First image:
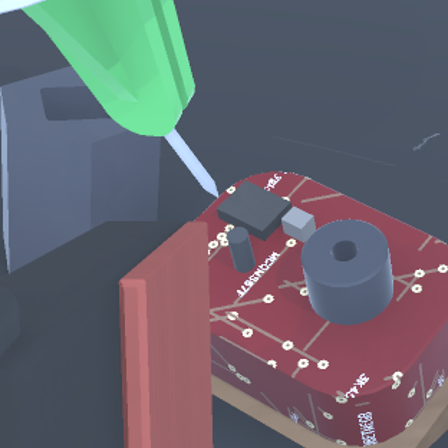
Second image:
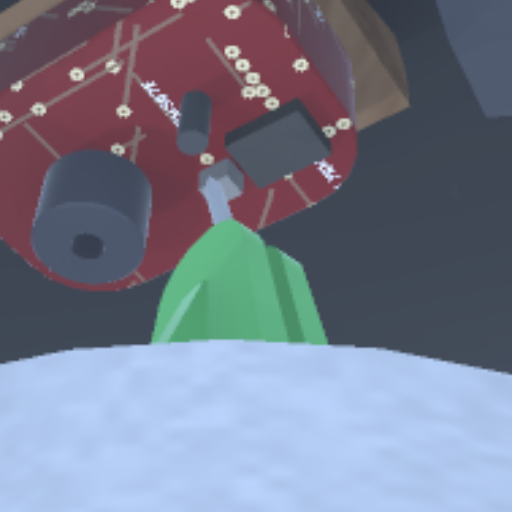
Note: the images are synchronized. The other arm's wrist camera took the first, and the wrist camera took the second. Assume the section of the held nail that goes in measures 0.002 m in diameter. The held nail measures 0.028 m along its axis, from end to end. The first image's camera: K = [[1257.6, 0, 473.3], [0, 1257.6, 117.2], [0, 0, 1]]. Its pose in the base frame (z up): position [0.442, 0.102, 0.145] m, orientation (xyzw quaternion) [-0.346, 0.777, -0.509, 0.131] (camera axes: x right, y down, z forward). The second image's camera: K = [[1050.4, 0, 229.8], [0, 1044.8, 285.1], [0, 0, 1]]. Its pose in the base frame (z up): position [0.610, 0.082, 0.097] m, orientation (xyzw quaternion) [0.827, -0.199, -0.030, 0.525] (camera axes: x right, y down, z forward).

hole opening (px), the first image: [344, 250]
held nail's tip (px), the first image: [218, 197]
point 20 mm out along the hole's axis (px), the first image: [329, 165]
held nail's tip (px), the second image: [210, 177]
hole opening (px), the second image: [87, 246]
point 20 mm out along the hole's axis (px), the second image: [63, 371]
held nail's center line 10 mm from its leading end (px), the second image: [221, 216]
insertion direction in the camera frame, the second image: [0.04, -0.72, 0.69]
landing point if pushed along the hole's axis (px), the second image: [212, 149]
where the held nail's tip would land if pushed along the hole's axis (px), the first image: [223, 217]

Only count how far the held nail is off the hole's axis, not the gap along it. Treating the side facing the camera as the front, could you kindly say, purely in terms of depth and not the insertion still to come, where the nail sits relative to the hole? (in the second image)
In front of it

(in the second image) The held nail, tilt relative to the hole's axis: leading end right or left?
left

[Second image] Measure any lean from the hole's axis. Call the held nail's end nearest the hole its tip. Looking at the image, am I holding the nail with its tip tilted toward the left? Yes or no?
Yes

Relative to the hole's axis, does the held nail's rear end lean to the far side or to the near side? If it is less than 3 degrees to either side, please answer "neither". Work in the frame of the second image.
near side

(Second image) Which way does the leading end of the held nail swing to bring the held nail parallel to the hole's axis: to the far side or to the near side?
near side

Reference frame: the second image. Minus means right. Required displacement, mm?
13 mm

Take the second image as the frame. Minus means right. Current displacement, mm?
-13 mm
